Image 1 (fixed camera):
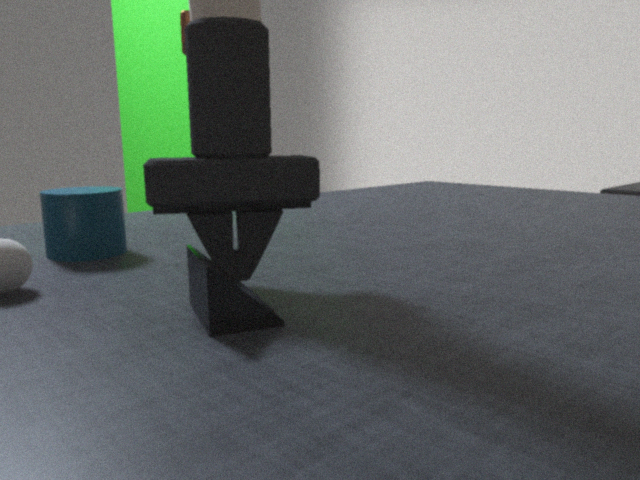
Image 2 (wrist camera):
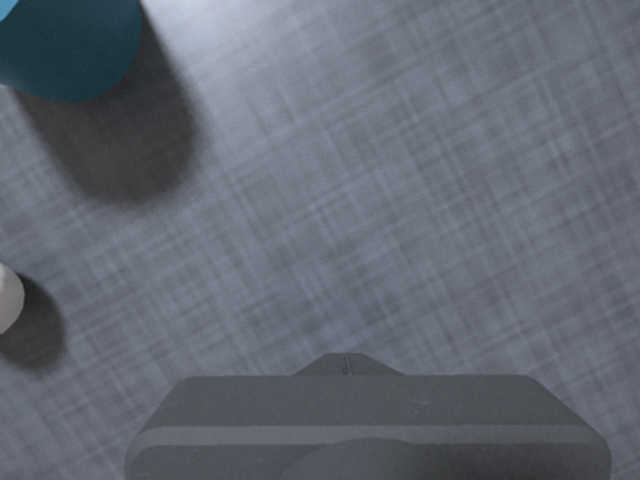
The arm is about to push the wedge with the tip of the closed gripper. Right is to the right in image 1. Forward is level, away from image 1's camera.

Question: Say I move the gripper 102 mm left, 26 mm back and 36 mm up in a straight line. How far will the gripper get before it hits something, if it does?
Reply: All the way
